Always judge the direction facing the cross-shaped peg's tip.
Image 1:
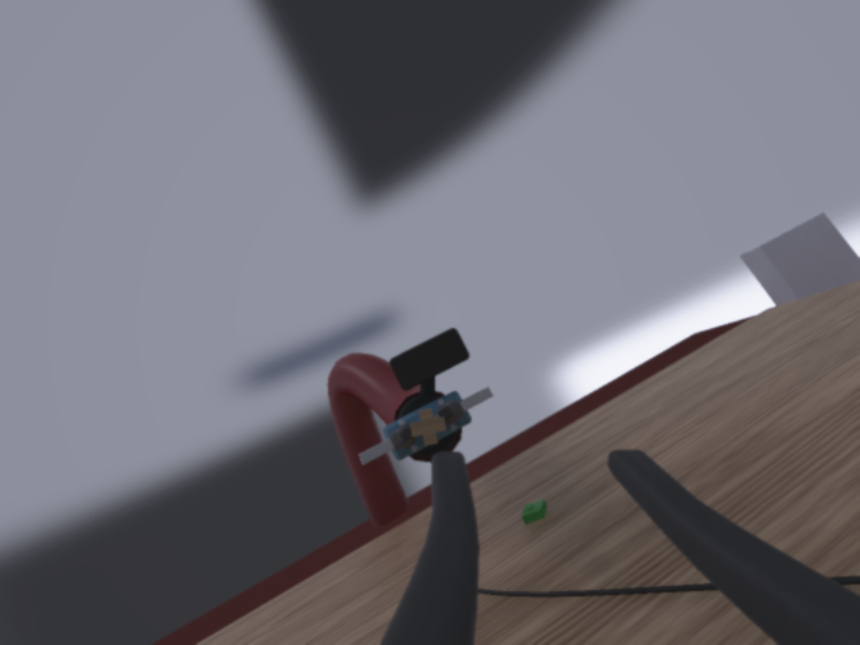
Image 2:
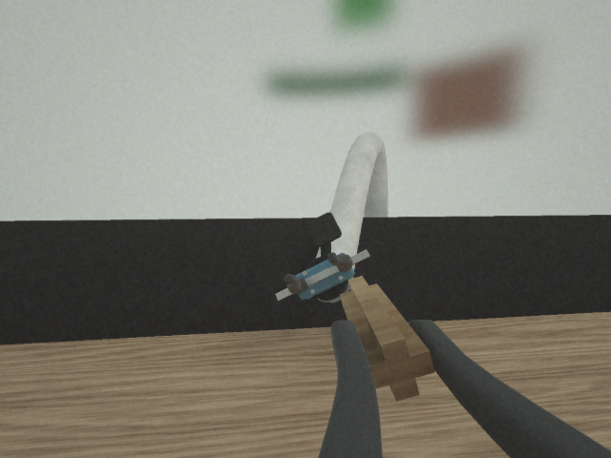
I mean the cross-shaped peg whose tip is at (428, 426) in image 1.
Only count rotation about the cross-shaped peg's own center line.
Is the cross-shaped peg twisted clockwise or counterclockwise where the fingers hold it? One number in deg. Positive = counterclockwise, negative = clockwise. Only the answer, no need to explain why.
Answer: -16
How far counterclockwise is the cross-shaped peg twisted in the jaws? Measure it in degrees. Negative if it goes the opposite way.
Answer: -16
